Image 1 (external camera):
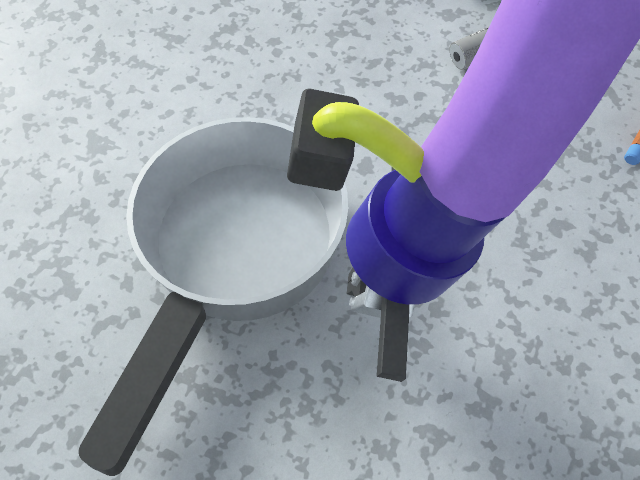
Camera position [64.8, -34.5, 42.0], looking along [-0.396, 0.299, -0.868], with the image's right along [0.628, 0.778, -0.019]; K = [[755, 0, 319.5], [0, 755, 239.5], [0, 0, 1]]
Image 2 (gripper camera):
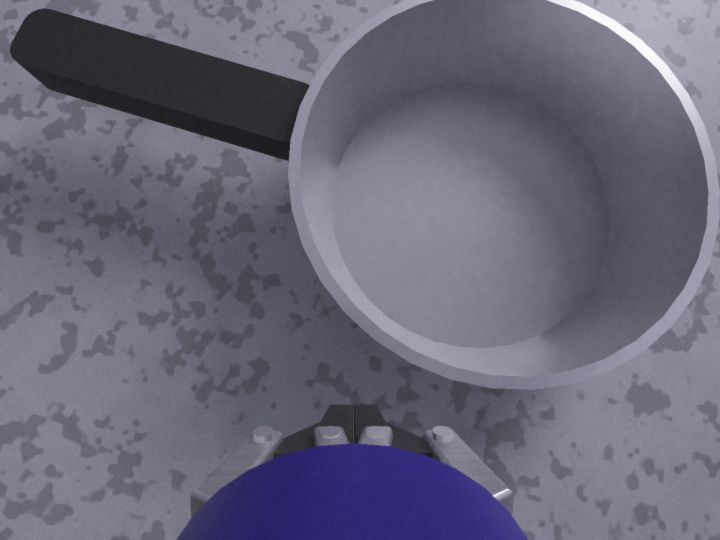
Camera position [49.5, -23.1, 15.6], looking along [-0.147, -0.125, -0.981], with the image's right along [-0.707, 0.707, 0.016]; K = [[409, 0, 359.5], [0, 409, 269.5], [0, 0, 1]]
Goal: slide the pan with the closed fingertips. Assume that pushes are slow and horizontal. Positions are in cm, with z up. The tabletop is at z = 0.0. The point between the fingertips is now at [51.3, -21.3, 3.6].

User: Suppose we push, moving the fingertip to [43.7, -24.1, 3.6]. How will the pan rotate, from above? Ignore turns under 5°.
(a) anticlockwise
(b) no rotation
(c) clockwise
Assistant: b

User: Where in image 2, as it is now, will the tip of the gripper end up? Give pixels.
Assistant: [463, 191]

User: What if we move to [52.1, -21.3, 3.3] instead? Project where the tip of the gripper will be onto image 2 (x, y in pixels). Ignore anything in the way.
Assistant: [333, 462]

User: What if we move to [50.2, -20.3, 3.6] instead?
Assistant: [407, 439]

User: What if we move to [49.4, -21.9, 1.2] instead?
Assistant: [381, 372]

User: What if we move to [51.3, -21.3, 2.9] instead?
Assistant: [353, 437]

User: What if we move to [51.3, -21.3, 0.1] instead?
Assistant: [353, 421]

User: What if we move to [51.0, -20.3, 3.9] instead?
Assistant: [386, 464]
